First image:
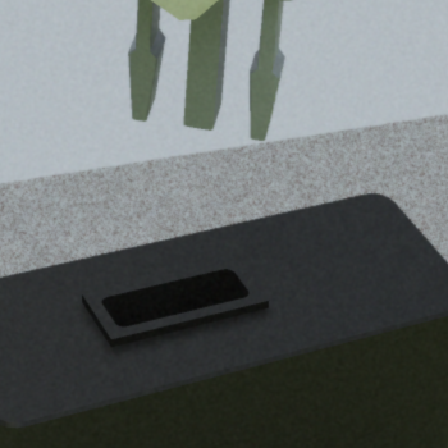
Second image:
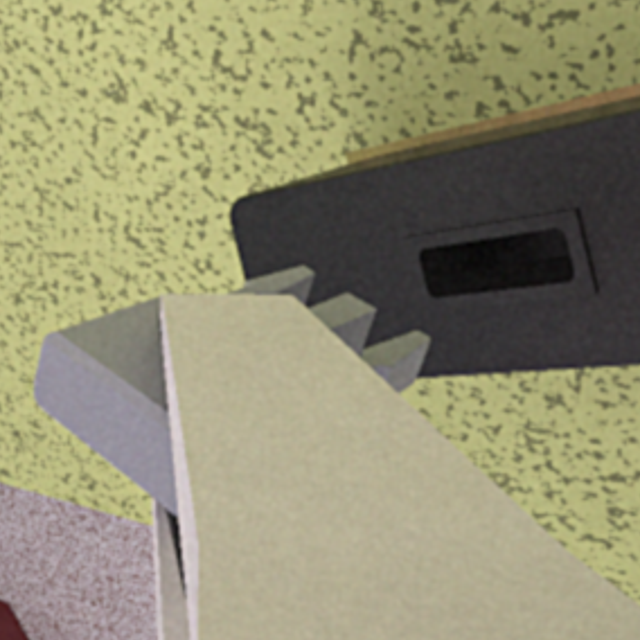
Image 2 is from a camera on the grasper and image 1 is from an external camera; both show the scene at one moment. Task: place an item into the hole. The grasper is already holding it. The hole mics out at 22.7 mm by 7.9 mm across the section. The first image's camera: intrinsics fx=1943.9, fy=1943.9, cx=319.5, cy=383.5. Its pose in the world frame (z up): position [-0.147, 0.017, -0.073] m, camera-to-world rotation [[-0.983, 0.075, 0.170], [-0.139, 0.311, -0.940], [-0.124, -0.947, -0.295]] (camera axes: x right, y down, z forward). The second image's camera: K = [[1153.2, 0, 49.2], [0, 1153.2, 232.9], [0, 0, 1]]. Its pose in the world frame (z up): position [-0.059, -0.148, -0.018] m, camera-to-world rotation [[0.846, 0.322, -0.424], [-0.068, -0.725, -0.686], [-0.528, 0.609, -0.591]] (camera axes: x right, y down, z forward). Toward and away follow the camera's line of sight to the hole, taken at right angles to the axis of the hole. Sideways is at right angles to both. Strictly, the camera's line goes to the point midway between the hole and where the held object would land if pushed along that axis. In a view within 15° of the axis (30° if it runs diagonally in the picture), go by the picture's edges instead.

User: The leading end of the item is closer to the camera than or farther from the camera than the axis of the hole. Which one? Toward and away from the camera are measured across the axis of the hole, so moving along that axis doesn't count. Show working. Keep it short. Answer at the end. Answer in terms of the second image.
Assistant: The second image: tip at [355, 323], hole at [492, 264]
The first image: tip at [202, 117], hole at [176, 297]
Let g be the gap along the axis, d the offset away from the second image's camera, and s the offset downward in the second image
s ≈ -0.9 mm
In the second image it looks 18.0 mm out along the axis: 0.48 g + 0.88 d = 18.0
In the first image it looks 26.4 mm out along the axis: 0.79 g + 0.42 d + 0.46 s = 26.4
Solving: g = 32.5 mm, d = 2.7 mm
=> farther

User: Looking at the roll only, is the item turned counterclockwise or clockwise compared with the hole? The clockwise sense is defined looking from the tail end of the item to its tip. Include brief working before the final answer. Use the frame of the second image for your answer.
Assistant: Across its tip, its midline runs from [294, 287] to [422, 362]
Matched to the hole, that would run from [293, 329] to [424, 316]
So it's rolled about 35° clockwise
=> clockwise

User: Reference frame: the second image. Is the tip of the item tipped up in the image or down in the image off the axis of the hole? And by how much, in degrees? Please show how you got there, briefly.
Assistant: Tip at [355, 323]
30 mm back along its center line: [206, 388]
If it were straight, that would be at [210, 393]
The difference has a component of 5.5 px up in the image
At about 9.22 px/mm, that's 5.5 / 9.22 = 0.6 mm
Its tail end leans asin(0.6 / 30) = 1° that way, so its tip points down in the image
=> 1 degree down

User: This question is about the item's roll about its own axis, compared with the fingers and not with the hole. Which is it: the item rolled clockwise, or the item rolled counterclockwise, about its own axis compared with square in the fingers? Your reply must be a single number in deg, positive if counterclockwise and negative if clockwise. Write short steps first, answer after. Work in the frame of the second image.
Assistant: Across its tip, its midline runs from [294, 287] to [422, 362]
Square in the fingers, that would run from [291, 301] to [425, 347]
So it's rolled about 12° clockwise
=> -12
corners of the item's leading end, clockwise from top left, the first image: [141, 93], [272, 115], [264, 141], [131, 119]
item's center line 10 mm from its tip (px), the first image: [206, 58]
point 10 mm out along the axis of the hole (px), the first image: [178, 246]
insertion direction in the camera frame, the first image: [-0.09, 0.76, 0.65]
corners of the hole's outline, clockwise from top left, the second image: [416, 249], [563, 226], [577, 281], [429, 299]
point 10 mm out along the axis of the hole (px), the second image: [460, 280]
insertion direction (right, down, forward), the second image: [0.71, -0.20, 0.67]
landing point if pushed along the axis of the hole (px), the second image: [474, 266]
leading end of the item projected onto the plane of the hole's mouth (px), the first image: [192, 293]

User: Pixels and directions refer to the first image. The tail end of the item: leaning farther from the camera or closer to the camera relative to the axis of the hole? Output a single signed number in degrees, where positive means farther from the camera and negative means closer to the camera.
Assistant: -1
